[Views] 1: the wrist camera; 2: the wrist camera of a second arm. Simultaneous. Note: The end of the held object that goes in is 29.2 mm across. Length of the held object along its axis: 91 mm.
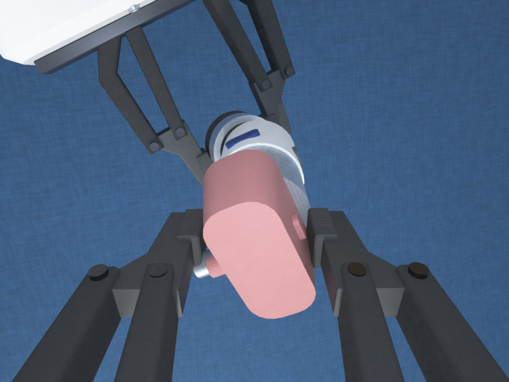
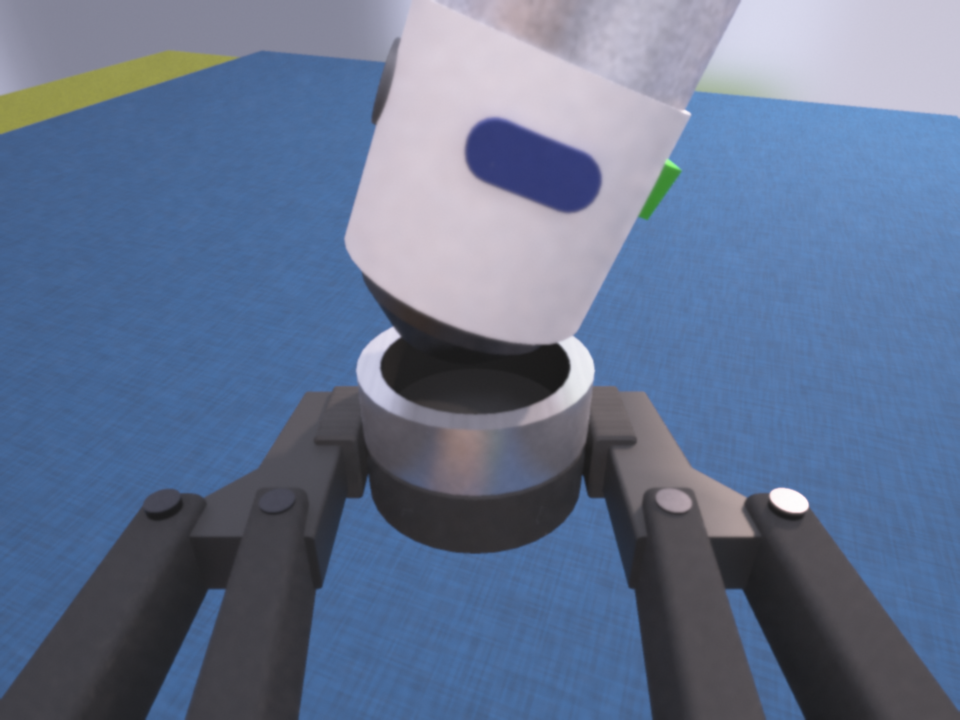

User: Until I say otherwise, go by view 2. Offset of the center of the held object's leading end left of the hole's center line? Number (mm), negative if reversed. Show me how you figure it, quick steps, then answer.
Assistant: Tip at (443, 332), hole at (475, 360)
Gap along the axis ≈ 4.7 mm
Pushed straight in, it lands at (443, 359)
Its miss has a component of 31.5 px left
Scale that way ≈ 6.31 px/mm
Offset = 31.5 / 6.31 = 5.0 mm
So: 5.0
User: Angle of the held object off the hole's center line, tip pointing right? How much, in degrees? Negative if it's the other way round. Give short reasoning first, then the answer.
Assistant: Tip at (443, 332)
30 mm back along its center line: (519, 143)
If it were straight, that would be at (436, 127)
The difference has a component of 82.2 px right
At about 7.64 px/mm, that's 82.2 / 7.64 = 10.8 mm
Its tail end leans asin(10.8 / 30) = 21° that way, so its tip points left
So: -21
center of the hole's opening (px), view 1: (247, 150)
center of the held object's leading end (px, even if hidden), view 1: (258, 148)
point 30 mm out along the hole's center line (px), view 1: (268, 164)
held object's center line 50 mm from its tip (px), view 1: (260, 195)
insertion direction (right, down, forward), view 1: [-0.32, -0.33, 0.89]
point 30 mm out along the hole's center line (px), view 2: (475, 165)
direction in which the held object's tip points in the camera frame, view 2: [-0.36, 0.80, 0.48]
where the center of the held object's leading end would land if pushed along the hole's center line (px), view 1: (256, 146)
